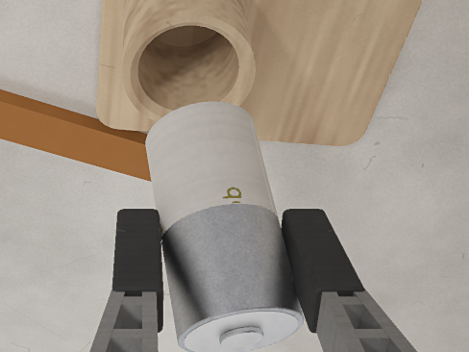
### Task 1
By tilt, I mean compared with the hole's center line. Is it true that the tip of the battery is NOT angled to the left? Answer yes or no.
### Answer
no

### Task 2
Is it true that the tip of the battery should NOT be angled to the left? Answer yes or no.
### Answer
yes

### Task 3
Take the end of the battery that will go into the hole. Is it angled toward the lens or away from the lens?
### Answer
Toward the lens

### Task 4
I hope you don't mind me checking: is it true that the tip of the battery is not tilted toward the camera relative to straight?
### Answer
No

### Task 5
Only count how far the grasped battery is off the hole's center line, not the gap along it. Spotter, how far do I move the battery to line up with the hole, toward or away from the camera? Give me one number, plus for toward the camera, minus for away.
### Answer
-0.9 mm

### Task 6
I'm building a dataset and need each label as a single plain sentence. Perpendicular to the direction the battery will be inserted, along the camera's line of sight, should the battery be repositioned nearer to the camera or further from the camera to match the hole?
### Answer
It should be repositioned further from the camera.

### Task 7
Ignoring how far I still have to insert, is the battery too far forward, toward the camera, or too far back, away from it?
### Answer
It's too far forward.

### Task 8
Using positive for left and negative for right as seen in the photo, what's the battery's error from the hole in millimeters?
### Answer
-1.5 mm
